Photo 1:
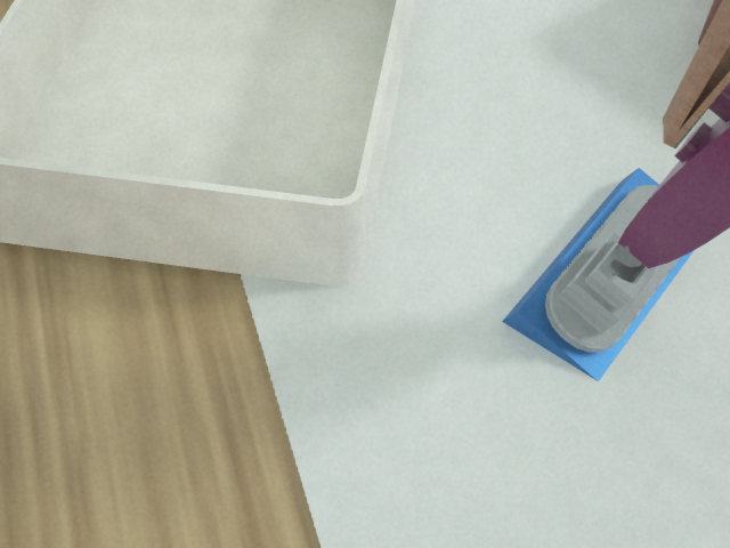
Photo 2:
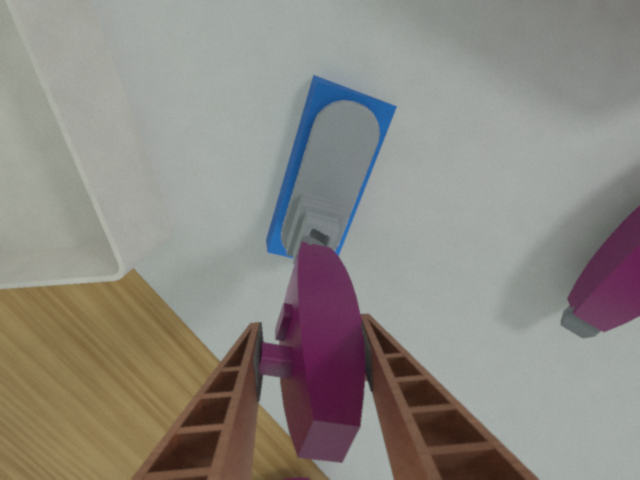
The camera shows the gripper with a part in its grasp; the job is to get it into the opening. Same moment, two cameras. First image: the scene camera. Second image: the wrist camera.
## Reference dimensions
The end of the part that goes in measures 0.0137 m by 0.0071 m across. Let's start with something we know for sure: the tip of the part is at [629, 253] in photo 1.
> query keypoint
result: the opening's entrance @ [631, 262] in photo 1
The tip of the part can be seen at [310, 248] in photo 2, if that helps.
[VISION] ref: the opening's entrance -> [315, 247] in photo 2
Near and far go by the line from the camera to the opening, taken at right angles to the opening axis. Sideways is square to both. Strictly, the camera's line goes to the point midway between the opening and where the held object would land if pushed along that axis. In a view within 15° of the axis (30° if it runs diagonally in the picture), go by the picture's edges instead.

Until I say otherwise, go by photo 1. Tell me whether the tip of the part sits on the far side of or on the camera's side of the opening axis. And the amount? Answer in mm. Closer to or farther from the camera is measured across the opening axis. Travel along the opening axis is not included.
camera's side, 0.1 mm

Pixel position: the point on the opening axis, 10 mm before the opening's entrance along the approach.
[650, 245]

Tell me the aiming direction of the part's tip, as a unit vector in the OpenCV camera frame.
[-0.27, 0.43, 0.86]

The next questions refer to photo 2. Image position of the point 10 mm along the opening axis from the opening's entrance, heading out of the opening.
[316, 262]

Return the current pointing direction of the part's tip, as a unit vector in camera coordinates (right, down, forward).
[-0.07, -0.51, 0.85]

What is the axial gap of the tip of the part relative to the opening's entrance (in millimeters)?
2.0 mm

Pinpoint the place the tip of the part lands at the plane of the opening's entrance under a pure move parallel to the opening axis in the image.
[310, 245]

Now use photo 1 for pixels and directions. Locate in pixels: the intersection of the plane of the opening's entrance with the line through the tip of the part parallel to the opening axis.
[626, 256]
